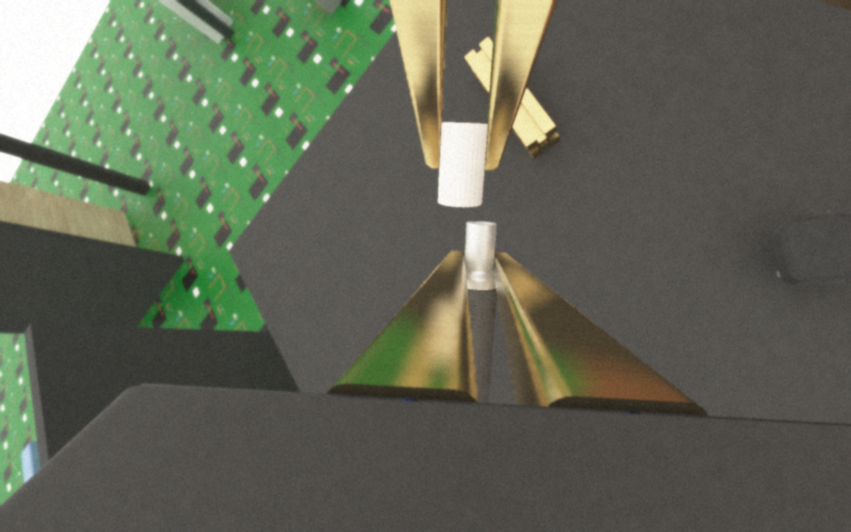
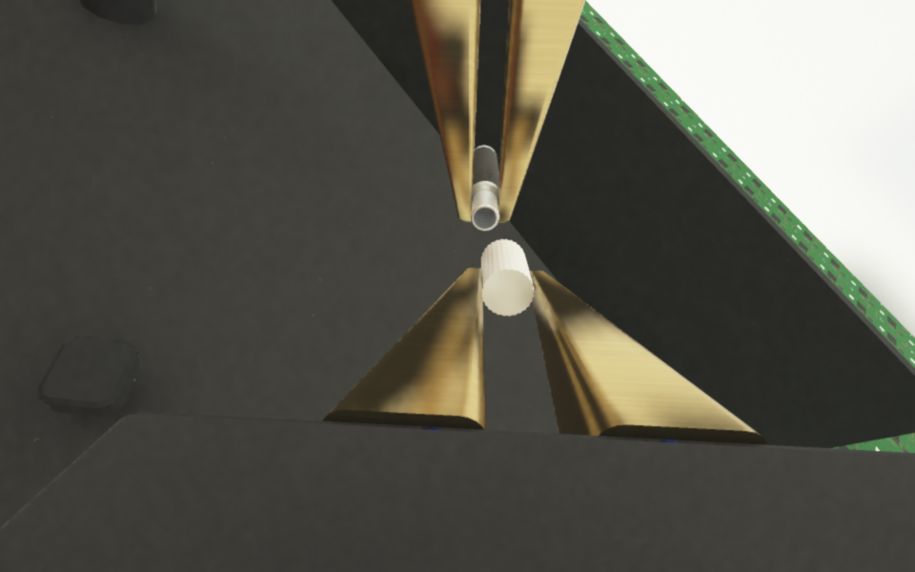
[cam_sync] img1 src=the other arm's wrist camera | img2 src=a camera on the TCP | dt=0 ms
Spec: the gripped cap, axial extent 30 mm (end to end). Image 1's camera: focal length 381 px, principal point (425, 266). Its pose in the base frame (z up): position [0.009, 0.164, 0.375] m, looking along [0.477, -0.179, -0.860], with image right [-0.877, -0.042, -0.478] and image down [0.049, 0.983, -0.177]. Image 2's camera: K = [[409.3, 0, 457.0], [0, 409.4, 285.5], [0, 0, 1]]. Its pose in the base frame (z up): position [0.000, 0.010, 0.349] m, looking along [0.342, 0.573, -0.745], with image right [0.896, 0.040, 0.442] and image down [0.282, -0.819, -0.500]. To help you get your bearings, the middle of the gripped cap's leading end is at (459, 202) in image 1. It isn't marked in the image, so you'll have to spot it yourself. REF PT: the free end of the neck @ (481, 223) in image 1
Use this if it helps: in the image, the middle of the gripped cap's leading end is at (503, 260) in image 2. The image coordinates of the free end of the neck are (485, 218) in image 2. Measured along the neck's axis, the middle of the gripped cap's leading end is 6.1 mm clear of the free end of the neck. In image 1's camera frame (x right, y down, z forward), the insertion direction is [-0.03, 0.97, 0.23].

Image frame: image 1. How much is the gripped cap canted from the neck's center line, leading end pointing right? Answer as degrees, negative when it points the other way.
-0.6
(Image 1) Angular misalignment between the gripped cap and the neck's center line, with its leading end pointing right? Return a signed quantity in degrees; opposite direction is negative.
-0.6
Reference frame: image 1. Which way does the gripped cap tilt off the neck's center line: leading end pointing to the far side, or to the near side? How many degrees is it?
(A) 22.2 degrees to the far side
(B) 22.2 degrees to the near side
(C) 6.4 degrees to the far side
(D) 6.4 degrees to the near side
C
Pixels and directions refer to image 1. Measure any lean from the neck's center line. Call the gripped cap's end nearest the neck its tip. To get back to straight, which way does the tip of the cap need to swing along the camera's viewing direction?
Toward the camera
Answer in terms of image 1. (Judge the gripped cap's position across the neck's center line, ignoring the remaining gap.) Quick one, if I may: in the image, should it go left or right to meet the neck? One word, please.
right
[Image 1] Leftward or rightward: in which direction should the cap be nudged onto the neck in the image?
Rightward
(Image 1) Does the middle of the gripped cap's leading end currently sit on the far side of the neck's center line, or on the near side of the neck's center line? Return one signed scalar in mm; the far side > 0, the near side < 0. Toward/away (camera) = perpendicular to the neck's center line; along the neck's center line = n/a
14.2
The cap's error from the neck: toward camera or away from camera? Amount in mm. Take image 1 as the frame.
Away from camera, 14.2 mm.
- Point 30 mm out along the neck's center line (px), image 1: (487, 136)
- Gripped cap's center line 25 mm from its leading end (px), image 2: (506, 287)
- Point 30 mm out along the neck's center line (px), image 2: (485, 253)
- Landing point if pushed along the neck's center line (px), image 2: (502, 252)
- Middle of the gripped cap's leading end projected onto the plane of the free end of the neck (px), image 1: (459, 218)
